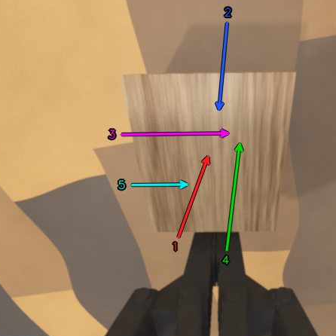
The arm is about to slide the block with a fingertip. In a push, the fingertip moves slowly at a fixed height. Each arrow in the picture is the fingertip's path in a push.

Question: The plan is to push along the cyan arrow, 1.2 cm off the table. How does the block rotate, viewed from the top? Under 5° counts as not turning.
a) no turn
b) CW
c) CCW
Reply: c
